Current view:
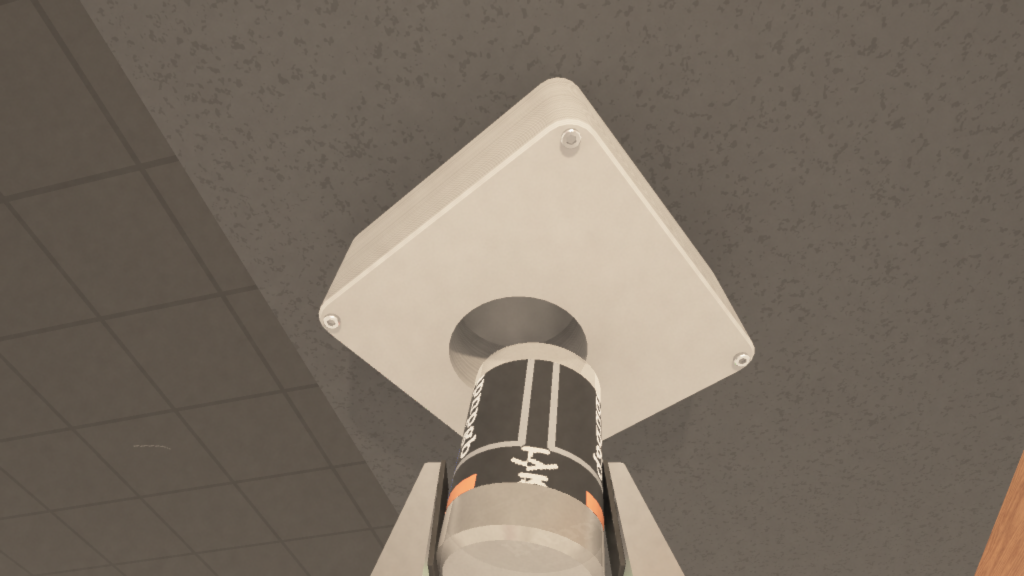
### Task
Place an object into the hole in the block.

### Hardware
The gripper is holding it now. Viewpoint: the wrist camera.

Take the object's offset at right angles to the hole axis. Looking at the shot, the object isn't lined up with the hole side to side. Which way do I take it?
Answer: Left
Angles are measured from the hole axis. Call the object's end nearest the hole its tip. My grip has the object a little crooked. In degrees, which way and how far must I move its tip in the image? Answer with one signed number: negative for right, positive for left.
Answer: 6°
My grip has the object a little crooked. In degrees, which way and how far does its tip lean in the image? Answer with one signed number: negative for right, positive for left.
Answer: -6°
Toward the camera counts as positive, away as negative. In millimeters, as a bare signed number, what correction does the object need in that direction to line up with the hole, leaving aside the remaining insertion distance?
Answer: 3
